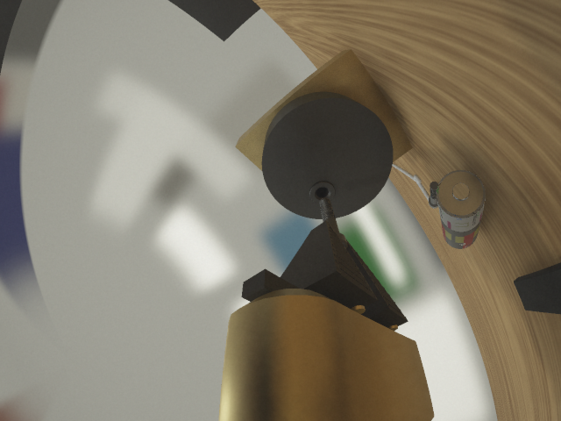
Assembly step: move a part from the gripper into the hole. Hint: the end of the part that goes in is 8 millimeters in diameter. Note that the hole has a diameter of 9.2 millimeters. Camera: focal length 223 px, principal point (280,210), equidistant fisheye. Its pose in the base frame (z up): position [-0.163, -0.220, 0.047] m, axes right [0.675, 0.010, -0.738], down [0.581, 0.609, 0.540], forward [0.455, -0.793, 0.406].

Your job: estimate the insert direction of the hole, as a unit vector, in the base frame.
[0.00, -1.00, 0.00]
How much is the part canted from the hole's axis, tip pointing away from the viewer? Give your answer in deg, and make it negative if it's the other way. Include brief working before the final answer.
If it were straight, the part would be seen about 37° from end-on
It's seen about 34° from end-on
Its back end leans 37 - 34 = 3° toward the viewer, so its tip points away from the viewer
Answer: 3
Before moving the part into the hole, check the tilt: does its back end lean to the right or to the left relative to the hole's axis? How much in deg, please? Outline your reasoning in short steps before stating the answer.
Tip at (324,202)
20 mm back along its center line: (329,220)
If it were straight, that would be at (330,221)
The difference has a component of 0.4 px to the left
At about 1.66 px/mm, that's 0.4 / 1.66 = 0.2 mm
Its back end leans asin(0.2 / 20) = 1° that way, so its tip points to the right
Answer: Left, 1°
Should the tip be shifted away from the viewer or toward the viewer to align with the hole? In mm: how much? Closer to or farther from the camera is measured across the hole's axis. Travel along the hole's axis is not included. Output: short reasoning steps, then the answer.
Tip at (324,202), hole at (322,193)
Gap along the axis ≈ 11.9 mm
Pushed straight in, it lands at (321,192)
Its miss has a component of 0.9 px toward the viewer
Scale that way ≈ 1.15 px/mm
Offset = 0.9 / 1.15 = 0.8 mm
Answer: Away, 0.8 mm
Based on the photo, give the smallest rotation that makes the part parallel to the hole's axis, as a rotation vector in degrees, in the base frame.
[0, 0, -3]
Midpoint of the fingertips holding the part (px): (329,234)
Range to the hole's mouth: 16.1 cm
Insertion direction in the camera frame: [-0.01, -0.61, 0.79]
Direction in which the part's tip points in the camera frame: [0.02, -0.57, 0.82]
